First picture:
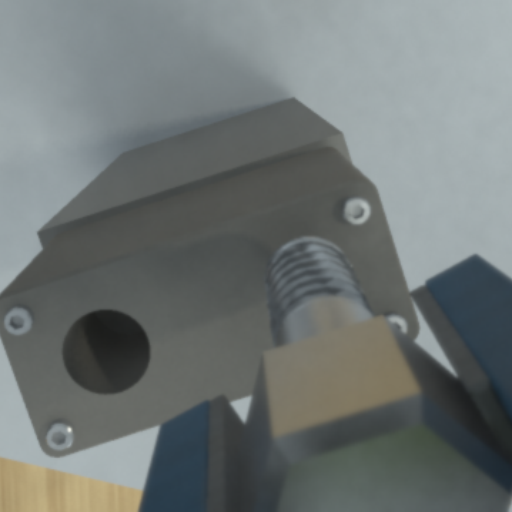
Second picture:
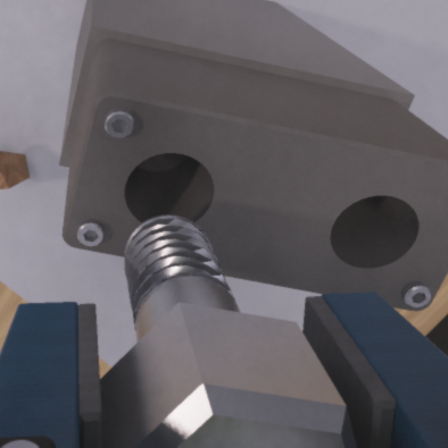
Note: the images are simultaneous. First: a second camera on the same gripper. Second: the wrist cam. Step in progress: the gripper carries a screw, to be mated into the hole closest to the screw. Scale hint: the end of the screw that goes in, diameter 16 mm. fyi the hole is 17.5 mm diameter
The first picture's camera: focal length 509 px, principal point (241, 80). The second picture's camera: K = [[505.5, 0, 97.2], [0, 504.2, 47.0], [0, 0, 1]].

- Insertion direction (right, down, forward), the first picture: [-0.02, -0.06, 1.00]
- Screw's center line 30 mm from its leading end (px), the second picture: (208, 394)
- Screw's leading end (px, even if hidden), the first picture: (307, 275)
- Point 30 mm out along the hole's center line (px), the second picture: (197, 318)
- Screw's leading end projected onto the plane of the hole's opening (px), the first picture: (300, 254)
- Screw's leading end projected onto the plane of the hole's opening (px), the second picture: (160, 220)
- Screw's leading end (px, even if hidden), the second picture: (166, 252)
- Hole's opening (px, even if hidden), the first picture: (310, 285)
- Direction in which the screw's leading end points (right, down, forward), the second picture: [-0.04, -0.19, 0.98]
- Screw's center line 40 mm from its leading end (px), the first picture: (373, 495)
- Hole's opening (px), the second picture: (169, 192)
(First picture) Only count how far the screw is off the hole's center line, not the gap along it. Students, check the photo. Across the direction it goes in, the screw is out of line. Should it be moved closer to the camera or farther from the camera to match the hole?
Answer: Farther
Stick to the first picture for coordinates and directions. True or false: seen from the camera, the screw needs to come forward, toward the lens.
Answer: False
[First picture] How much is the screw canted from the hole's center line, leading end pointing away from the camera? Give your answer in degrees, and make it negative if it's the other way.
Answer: -8
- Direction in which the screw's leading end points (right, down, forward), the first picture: [-0.04, -0.19, 0.98]
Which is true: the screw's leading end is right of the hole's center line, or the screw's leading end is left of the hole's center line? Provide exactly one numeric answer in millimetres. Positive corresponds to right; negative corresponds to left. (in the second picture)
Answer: -3
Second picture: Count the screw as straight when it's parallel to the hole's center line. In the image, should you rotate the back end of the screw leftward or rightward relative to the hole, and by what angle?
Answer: Leftward, 4°
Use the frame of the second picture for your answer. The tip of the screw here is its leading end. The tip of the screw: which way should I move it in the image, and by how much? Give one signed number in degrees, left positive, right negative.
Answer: -4°
